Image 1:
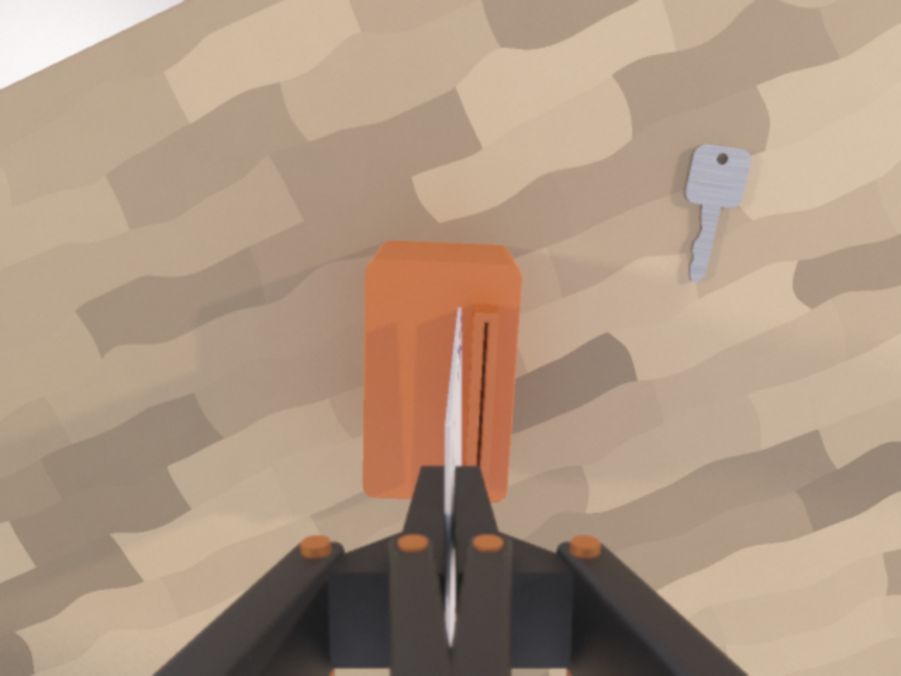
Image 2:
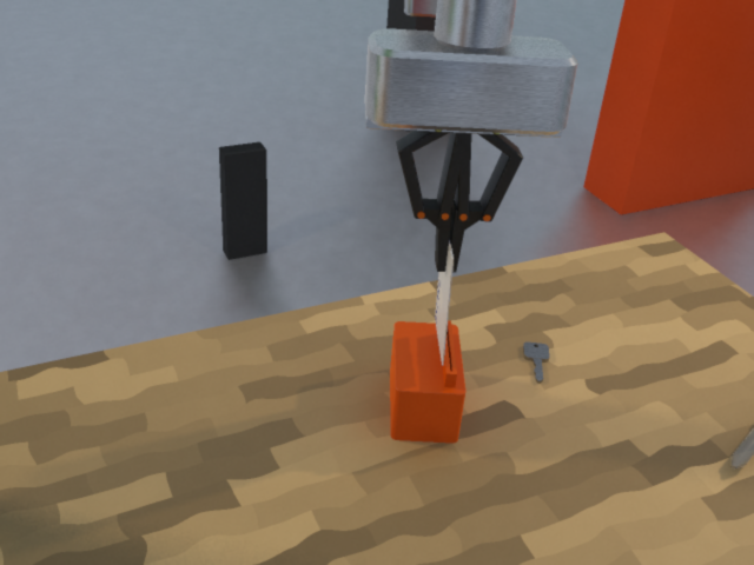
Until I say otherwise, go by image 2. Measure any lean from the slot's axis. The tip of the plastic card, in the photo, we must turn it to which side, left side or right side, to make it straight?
left
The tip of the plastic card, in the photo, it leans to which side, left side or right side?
right
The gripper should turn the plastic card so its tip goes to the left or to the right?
So the tip goes to the left.
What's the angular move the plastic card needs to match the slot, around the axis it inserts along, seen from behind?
2 degrees clockwise
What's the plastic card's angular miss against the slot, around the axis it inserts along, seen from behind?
2 degrees counterclockwise
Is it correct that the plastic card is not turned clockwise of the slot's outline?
Yes
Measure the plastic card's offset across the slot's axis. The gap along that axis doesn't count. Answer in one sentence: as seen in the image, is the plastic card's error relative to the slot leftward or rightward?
Its error is leftward.
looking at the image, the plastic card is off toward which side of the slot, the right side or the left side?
the left side
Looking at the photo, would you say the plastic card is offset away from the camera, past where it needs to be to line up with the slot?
Yes
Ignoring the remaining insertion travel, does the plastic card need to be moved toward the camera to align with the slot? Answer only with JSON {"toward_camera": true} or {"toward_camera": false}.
{"toward_camera": true}
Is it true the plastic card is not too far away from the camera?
No
